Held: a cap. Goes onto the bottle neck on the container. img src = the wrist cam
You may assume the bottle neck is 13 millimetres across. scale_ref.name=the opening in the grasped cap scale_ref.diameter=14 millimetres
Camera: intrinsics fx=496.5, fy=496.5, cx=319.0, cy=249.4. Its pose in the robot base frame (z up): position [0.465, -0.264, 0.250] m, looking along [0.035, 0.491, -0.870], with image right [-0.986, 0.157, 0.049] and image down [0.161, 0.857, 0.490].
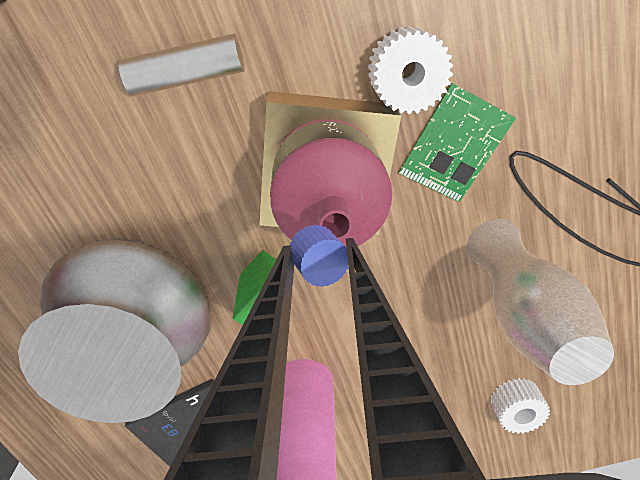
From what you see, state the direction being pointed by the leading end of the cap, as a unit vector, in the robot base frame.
[0.30, 0.03, -0.95]
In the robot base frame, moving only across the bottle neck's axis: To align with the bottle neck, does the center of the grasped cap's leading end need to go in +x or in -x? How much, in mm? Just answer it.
-x, 9.7 mm
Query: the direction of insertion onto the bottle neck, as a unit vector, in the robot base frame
[0.00, 0.00, -1.00]
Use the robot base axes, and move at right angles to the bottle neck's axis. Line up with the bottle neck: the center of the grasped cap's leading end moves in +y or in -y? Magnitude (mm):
0.0 mm
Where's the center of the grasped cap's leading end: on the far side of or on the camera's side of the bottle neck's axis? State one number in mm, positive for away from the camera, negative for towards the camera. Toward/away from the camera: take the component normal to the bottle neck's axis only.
+0.4
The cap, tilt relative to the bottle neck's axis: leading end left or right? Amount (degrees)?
left, 17 degrees
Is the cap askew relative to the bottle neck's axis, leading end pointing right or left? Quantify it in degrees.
left, 17 degrees
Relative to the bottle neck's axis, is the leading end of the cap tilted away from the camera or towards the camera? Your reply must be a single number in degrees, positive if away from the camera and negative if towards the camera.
+2
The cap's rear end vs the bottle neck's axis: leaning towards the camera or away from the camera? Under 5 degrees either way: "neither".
neither
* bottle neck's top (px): (335, 225)
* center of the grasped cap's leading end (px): (312, 247)
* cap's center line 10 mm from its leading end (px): (321, 259)
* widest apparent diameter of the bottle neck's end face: 34 px
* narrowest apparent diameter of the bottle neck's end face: 30 px
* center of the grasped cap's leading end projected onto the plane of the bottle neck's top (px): (311, 229)
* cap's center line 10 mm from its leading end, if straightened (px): (313, 261)
